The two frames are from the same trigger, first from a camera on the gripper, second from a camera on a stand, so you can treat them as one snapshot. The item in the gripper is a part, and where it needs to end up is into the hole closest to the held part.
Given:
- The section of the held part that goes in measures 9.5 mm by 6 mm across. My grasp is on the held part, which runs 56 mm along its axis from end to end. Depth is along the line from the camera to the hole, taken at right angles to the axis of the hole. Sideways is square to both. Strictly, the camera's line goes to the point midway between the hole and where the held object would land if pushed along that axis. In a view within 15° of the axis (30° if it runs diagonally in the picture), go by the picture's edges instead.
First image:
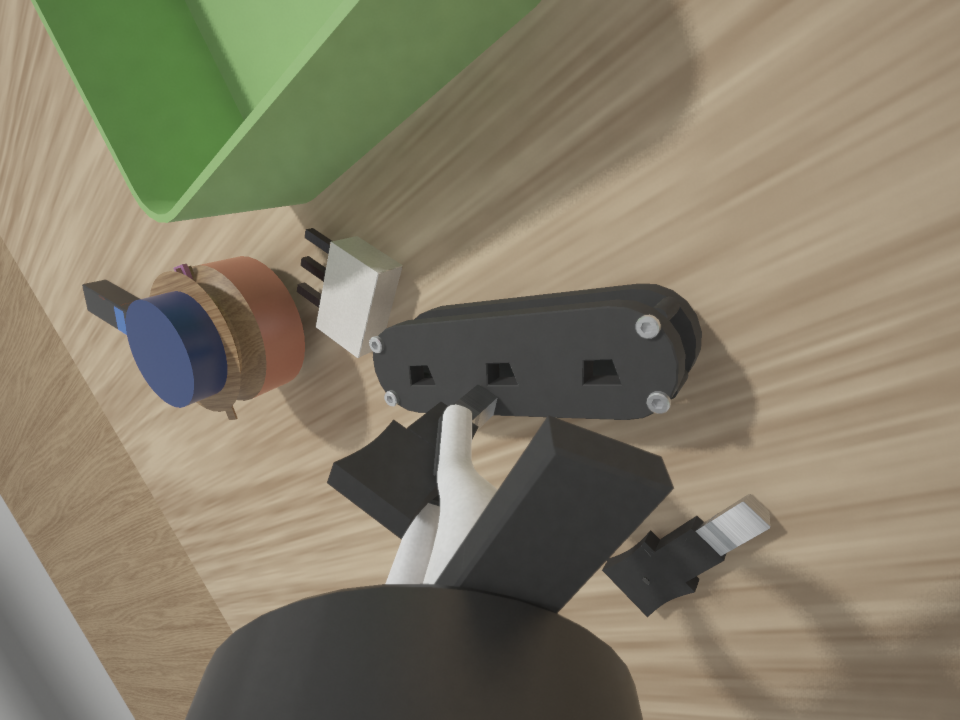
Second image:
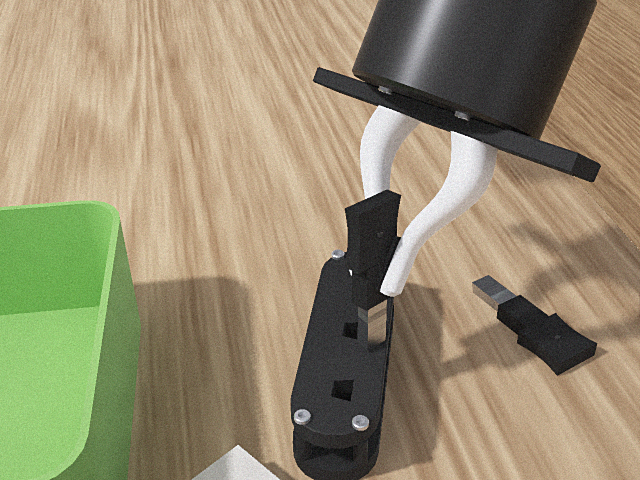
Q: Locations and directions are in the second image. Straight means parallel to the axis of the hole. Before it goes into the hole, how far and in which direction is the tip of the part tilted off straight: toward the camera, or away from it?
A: 7° toward the camera

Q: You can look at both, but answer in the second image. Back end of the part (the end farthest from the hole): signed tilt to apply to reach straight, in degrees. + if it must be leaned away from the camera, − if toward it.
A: -7°

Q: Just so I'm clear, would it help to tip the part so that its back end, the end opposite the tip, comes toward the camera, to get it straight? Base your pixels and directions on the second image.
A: Yes

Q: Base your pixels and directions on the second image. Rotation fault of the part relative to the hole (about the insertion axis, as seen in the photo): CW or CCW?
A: CW

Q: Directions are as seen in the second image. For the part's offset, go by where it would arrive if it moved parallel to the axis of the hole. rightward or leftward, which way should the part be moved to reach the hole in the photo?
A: leftward

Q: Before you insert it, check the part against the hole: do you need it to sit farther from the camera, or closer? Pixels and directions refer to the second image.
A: Farther

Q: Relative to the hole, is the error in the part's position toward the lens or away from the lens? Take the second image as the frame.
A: Toward the lens
